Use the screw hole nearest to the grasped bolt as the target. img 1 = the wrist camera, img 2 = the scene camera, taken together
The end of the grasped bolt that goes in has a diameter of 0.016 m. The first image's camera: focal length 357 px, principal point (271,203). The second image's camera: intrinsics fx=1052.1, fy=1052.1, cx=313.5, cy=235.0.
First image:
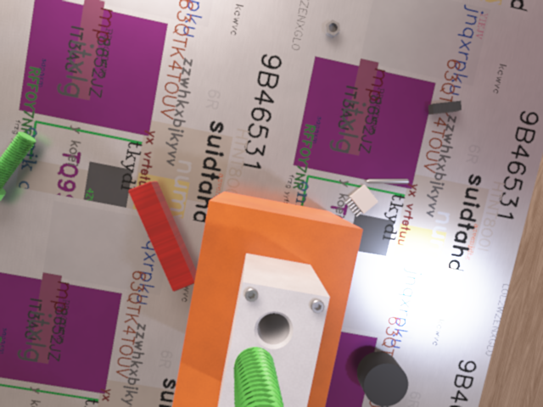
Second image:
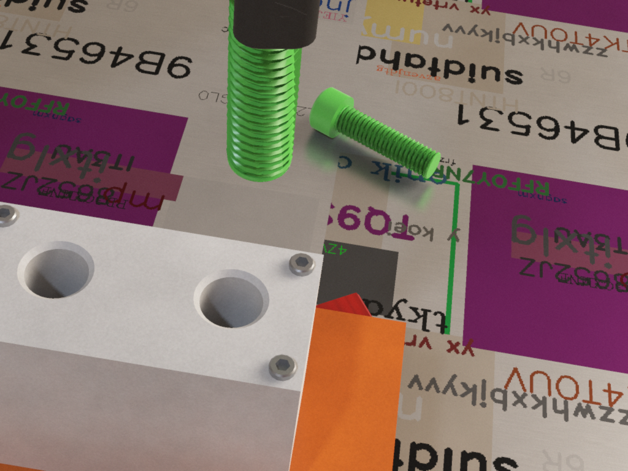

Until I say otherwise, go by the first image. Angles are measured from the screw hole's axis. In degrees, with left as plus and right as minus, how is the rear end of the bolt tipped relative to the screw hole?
-4°
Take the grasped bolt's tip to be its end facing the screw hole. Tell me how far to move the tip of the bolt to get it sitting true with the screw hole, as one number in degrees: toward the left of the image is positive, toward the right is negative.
-4°
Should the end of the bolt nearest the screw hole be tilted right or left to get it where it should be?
right
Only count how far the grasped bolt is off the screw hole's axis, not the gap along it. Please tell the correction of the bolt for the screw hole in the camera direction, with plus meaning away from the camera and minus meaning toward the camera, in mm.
+5.8 mm
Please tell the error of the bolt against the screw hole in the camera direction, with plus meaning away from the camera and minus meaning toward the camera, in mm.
-5.8 mm
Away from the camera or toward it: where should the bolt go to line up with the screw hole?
Away from it
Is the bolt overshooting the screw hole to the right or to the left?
left
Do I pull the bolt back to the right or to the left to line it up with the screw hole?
right
